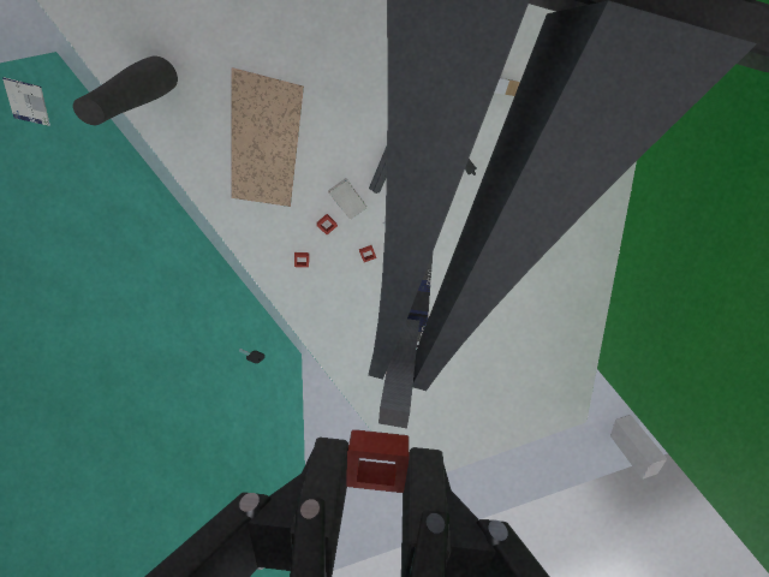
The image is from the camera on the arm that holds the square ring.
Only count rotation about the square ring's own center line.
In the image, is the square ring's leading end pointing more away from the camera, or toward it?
Away

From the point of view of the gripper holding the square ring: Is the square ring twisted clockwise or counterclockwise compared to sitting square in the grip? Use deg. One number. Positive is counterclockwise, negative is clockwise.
0
